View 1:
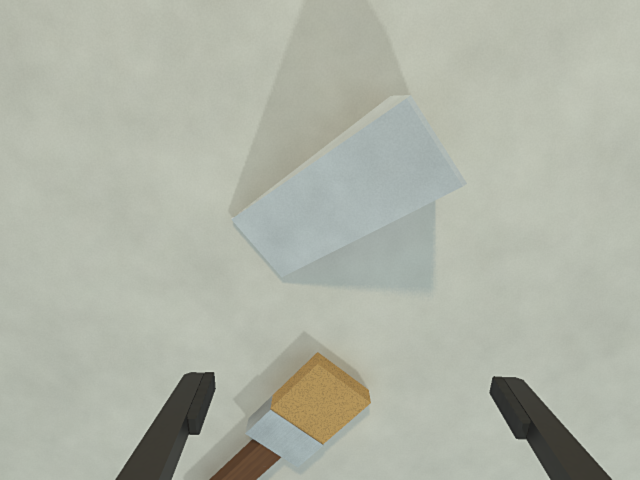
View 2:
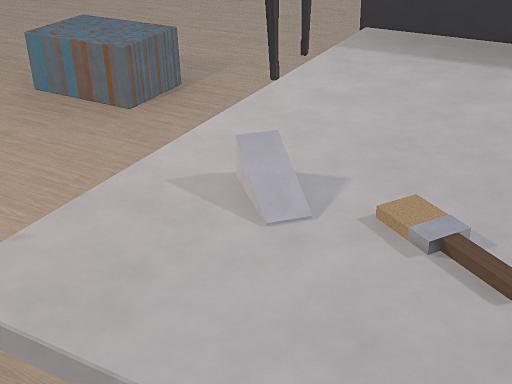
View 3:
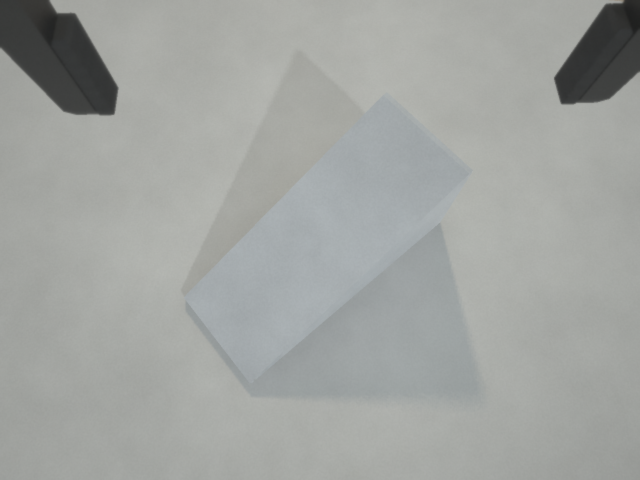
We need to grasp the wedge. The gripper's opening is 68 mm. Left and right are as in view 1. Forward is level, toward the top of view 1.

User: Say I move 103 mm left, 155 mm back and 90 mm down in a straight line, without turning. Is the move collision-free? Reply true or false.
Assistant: true
